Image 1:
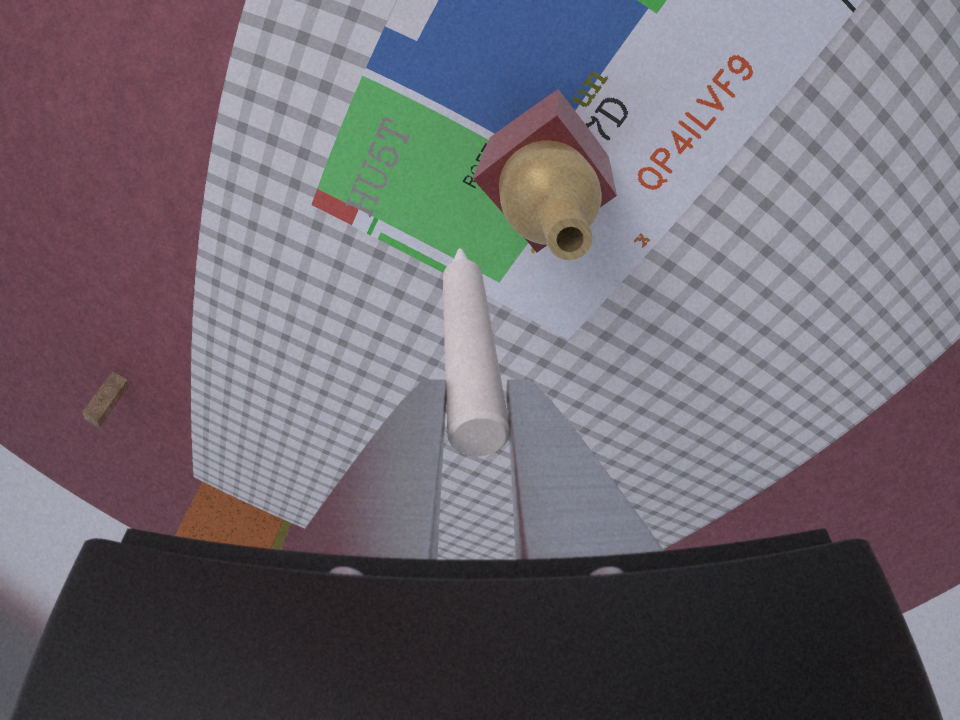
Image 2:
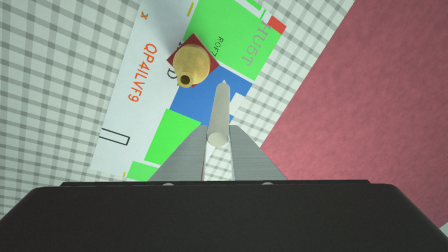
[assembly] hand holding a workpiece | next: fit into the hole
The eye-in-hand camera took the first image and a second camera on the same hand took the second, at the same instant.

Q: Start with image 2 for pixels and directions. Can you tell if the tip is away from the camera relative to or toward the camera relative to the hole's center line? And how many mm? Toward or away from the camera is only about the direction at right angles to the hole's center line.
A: toward, 11.0 mm
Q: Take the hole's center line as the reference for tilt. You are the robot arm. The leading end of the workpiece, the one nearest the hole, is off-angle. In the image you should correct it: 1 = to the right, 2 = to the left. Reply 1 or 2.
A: 2
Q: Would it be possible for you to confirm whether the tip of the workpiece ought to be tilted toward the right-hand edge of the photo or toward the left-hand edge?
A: It ought to be tilted toward the left-hand edge.
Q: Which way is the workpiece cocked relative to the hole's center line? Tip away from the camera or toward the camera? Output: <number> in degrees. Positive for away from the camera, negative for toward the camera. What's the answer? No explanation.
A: -1
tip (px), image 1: [459, 250]
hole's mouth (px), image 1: [570, 239]
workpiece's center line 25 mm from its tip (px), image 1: [463, 281]
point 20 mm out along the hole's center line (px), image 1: [579, 262]
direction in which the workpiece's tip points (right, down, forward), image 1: [-0.07, -0.57, 0.82]
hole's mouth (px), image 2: [185, 80]
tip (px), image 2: [224, 80]
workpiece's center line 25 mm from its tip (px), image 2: [223, 90]
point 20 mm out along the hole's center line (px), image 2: [181, 87]
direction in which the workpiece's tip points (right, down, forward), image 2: [0.05, -0.57, 0.82]
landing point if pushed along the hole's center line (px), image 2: [223, 78]
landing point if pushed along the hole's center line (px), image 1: [460, 242]
